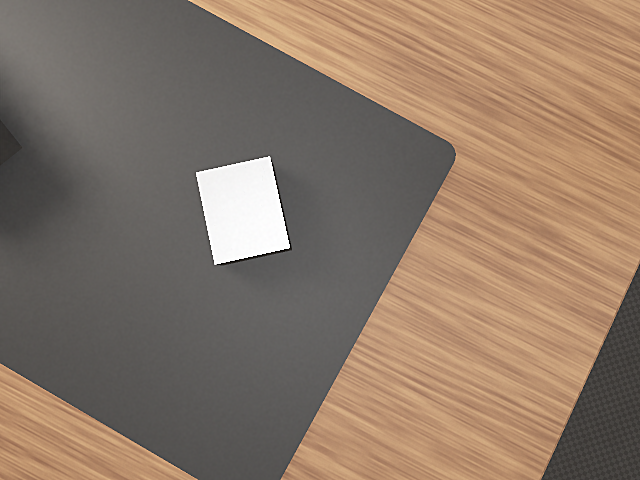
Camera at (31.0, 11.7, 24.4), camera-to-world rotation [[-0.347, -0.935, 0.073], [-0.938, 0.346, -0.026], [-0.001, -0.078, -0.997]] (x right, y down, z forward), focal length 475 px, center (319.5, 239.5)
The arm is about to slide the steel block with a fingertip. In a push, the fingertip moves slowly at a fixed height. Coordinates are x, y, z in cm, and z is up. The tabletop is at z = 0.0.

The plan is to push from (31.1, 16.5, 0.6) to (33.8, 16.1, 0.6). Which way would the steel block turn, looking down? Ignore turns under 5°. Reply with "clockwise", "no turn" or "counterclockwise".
clockwise
